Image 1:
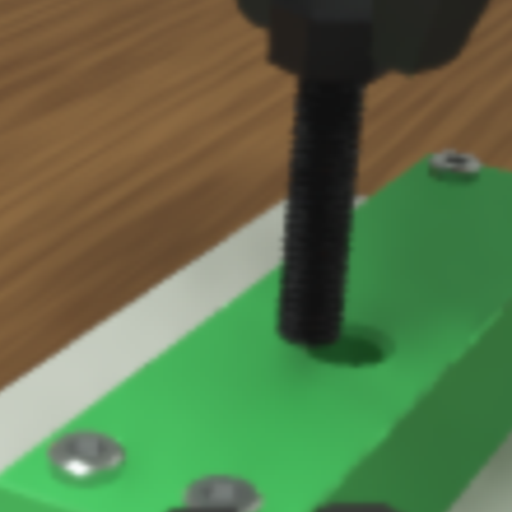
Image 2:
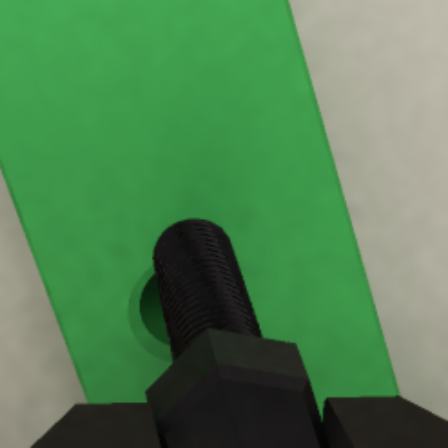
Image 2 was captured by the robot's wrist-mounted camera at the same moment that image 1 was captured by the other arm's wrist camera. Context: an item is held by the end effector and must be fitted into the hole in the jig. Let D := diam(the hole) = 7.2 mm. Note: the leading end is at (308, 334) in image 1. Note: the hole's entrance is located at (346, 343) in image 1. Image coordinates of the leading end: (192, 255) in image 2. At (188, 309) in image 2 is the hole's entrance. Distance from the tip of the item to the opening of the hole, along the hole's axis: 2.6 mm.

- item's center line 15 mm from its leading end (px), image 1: (323, 173)
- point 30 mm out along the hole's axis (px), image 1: (380, 15)
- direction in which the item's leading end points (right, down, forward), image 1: [-0.05, 0.86, 0.50]
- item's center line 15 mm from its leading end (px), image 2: (215, 341)
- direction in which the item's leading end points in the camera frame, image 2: [-0.08, -0.41, 0.91]
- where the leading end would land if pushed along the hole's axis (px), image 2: (188, 241)
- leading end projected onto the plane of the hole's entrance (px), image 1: (306, 360)
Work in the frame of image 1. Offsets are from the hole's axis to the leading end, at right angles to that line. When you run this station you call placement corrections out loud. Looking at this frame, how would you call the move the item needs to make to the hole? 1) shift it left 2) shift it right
2
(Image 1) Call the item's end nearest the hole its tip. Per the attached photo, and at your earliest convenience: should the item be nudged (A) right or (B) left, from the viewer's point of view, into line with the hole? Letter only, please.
A
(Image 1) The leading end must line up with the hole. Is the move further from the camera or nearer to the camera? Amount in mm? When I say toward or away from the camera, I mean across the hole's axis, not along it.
4.2 mm further
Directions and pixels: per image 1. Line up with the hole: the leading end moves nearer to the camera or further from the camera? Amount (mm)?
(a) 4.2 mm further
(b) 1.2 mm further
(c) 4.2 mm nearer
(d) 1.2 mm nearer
a
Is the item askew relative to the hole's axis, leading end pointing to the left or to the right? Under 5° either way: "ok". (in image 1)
ok
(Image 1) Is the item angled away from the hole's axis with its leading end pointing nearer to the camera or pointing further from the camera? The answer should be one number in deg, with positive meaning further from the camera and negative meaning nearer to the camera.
0
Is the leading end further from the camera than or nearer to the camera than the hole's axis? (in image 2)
nearer
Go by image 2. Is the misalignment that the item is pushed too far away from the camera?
No
